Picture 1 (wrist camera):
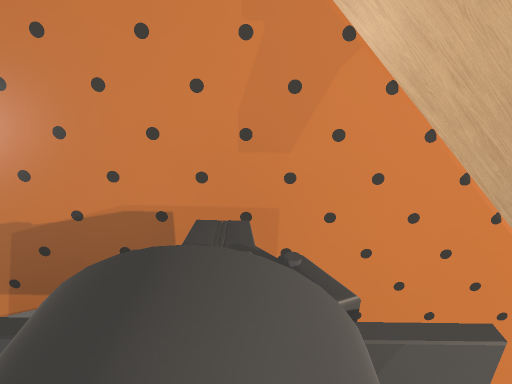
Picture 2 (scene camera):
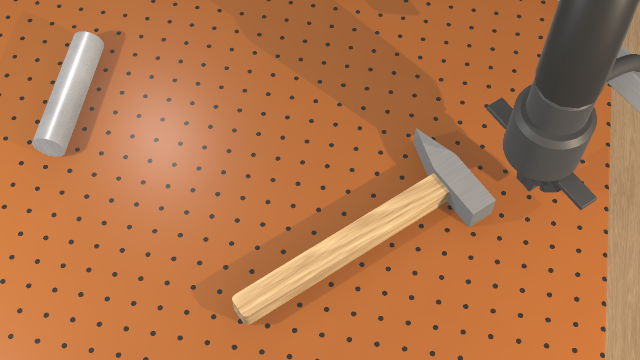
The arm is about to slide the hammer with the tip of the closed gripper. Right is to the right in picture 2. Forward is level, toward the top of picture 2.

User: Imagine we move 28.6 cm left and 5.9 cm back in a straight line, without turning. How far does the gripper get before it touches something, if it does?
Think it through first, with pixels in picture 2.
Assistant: Path of the gripper's tip: [528, 180] to [216, 237]
Height above the table: 1.9 cm to 1.9 cm
After 3.6 cm, a finger hits the hammer at [476, 178].
Answer: About 3.6 cm
